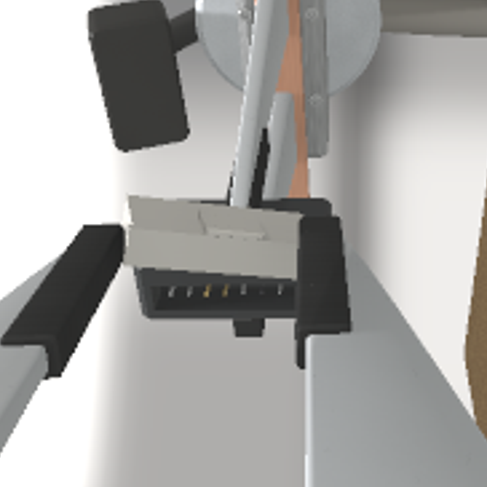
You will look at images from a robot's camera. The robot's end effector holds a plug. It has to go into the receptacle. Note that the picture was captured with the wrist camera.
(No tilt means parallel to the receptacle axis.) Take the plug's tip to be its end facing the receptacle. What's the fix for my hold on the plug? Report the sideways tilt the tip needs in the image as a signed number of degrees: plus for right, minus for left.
15°
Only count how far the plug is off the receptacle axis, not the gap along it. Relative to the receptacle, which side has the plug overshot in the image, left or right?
Left
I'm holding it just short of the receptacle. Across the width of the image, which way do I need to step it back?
To the right.
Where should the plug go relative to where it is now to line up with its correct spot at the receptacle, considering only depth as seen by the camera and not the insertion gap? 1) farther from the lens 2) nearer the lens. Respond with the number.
1
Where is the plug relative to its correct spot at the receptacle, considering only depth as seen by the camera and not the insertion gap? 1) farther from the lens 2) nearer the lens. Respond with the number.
2
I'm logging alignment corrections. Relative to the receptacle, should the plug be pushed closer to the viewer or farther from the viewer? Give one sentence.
It should be pushed farther from the viewer.
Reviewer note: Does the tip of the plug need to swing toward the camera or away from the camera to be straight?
The tip needs to swing 16° toward the camera.
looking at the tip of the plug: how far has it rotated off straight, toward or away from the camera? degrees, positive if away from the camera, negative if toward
+16°
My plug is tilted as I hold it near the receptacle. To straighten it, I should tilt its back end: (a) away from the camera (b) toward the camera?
a
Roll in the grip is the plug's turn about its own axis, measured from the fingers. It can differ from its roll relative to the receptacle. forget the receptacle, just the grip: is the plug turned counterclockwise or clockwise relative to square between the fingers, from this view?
clockwise
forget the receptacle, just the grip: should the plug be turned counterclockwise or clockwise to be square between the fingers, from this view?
counterclockwise
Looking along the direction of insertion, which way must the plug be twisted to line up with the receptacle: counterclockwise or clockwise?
counterclockwise
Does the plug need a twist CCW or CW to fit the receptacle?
It needs a 16° twist CCW.
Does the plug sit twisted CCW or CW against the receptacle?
It sits twisted 16° CW.
